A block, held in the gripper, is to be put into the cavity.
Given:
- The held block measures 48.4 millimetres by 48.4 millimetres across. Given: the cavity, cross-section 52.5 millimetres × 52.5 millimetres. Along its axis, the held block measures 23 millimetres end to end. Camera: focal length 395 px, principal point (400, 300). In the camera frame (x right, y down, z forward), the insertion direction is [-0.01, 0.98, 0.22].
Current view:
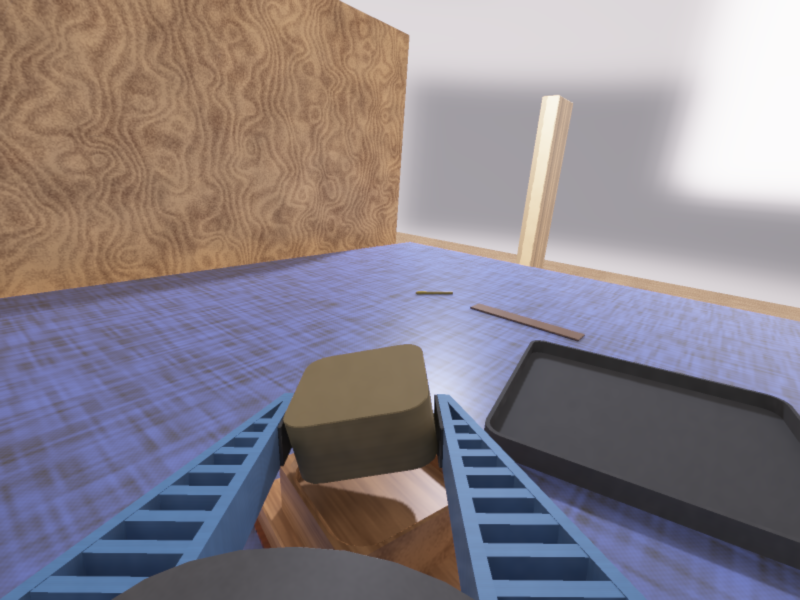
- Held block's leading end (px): (371, 430)
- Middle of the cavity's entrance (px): (379, 471)
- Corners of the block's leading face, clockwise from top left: (321, 404), (429, 387), (440, 466), (295, 488)
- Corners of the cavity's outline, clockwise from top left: (286, 460), (396, 421), (479, 482), (351, 553)
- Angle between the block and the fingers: 84 degrees
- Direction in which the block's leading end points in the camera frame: [0.18, 0.93, 0.31]
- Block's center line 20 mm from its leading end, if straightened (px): (371, 381)
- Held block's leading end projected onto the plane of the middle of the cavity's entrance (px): (372, 462)
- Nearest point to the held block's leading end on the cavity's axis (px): (378, 438)
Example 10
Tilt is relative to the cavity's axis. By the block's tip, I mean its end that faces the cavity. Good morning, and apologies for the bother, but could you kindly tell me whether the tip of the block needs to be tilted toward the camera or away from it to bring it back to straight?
Toward
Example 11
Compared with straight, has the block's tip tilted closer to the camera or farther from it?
Farther from the camera.
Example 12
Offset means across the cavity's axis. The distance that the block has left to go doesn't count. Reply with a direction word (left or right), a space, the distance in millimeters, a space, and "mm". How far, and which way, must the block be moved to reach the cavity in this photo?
right 2.6 mm
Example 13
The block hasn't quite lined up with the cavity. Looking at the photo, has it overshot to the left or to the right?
It has overshot to the left.
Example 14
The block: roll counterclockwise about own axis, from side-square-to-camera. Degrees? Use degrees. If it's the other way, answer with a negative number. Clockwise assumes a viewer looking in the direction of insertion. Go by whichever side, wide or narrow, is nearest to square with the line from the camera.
-12
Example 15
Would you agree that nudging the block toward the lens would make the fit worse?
No
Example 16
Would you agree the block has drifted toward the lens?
No
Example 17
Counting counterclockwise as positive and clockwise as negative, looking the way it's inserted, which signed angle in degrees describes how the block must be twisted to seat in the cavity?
36°
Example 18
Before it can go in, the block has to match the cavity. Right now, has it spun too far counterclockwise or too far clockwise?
clockwise
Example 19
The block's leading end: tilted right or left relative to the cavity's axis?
Right
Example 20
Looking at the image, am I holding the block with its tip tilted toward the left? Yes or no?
No
